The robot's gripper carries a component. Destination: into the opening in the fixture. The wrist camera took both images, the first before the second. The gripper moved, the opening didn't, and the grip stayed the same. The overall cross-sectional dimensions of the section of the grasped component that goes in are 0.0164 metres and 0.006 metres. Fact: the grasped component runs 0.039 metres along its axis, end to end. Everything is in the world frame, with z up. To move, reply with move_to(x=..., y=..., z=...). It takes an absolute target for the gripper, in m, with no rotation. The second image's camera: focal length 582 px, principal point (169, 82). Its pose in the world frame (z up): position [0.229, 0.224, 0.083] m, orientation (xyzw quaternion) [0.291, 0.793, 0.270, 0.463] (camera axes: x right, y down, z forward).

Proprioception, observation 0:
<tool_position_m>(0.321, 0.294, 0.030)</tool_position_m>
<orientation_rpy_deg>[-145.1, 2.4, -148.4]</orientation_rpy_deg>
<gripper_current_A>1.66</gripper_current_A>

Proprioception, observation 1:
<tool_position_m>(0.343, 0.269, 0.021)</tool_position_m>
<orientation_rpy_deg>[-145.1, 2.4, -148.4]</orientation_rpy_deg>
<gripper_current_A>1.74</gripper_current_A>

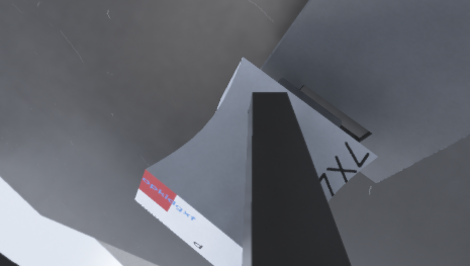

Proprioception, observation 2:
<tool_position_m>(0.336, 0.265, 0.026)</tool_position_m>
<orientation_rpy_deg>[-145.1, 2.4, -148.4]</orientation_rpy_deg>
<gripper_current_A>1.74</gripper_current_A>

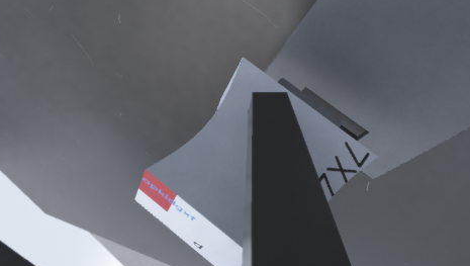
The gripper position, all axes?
(0.336, 0.265, 0.026)
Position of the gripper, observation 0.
(0.321, 0.294, 0.030)
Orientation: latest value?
[-145.1, 2.4, -148.4]
